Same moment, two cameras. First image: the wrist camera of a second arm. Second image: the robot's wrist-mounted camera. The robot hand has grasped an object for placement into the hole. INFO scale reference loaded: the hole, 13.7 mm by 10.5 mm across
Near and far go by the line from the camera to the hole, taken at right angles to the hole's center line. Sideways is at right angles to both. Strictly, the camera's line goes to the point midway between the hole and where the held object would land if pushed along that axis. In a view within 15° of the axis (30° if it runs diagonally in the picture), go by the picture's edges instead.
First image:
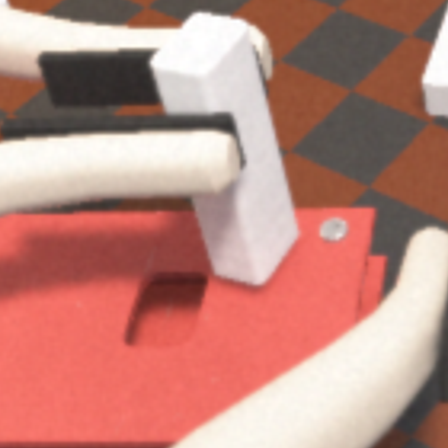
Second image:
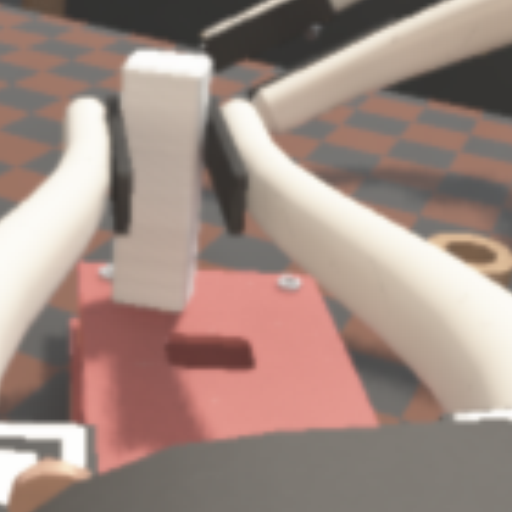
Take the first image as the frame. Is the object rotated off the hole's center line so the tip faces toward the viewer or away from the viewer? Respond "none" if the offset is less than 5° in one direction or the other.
none
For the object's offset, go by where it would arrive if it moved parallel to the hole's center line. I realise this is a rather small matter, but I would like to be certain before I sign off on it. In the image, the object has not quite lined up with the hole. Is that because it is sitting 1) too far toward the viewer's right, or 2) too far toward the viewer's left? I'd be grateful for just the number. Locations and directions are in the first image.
1
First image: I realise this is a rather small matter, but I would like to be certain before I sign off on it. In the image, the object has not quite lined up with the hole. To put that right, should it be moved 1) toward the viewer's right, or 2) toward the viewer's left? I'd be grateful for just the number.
2
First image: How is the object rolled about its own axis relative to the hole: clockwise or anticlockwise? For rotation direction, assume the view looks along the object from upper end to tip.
clockwise
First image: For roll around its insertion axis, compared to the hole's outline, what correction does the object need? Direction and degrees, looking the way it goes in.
Counterclockwise 18°
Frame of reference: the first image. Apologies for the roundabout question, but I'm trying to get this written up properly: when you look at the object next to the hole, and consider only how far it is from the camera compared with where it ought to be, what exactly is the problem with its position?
It's too far from the camera
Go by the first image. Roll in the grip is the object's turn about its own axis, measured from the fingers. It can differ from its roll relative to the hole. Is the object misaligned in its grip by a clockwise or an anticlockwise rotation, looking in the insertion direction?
Clockwise
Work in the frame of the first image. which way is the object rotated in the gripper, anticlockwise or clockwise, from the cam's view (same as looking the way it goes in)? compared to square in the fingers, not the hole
clockwise
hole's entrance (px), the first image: (166, 308)
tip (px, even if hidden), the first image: (257, 254)
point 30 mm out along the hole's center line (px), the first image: (110, 164)
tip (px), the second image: (152, 297)
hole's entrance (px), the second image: (209, 351)
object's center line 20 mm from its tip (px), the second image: (160, 183)
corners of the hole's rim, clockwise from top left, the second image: (162, 332), (248, 336), (259, 371), (168, 367)
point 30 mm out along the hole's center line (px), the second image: (240, 171)
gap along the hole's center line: 0.23 cm
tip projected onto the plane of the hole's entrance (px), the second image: (150, 309)
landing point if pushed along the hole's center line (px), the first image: (261, 264)
